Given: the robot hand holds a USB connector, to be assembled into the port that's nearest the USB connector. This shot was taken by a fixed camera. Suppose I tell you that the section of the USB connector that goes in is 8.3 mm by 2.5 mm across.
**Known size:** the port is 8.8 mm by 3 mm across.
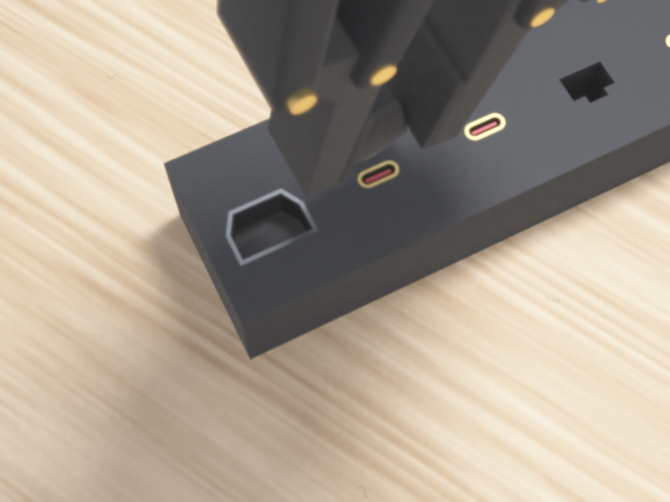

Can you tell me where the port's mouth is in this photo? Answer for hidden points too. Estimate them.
[378, 174]

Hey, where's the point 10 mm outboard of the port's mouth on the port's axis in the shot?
[380, 154]

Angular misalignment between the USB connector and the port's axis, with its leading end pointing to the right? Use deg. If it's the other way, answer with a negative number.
9

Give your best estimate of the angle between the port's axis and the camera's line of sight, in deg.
27

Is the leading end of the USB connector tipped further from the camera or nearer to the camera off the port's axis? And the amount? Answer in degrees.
9° further

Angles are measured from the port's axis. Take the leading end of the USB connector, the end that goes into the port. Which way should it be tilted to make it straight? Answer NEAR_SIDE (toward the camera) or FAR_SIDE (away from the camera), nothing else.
NEAR_SIDE

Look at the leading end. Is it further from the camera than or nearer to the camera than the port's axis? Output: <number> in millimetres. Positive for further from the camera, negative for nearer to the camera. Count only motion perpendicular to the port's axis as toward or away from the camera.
0.8

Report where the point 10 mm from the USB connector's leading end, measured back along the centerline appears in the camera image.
[370, 132]

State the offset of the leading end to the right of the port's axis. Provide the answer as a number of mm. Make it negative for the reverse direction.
-1.1

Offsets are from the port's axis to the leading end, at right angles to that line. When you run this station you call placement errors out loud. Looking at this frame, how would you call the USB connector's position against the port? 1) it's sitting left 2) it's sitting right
1

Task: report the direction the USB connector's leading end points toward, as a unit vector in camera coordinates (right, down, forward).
[0.16, 0.26, 0.95]

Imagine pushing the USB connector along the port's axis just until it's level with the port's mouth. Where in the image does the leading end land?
[373, 170]

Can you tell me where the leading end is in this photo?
[376, 149]

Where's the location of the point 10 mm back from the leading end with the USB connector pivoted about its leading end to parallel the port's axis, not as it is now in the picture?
[378, 127]

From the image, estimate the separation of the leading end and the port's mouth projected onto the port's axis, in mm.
10.8

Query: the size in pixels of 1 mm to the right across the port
4.2

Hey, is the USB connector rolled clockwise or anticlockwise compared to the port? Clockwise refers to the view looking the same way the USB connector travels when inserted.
Anticlockwise
